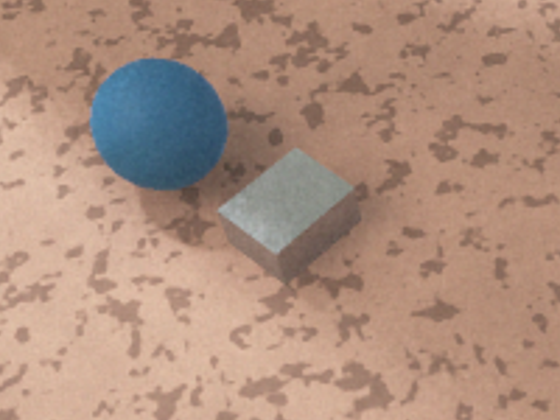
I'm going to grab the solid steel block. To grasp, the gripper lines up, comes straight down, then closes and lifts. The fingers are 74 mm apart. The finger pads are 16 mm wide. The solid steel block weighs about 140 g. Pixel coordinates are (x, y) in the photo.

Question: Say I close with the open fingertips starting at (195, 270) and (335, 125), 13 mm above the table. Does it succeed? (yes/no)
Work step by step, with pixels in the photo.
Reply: Way in: clear.
The fingers overlap it by 5 mm from their tips.
Width at the pads: 37 mm
Once gripped, the pads press on it head-on.
Weight: about 140 g
Center of mass: (291, 215), 9 mm horizontally from the middle of where it's gripped
The pads can hold that.
Answer: yes
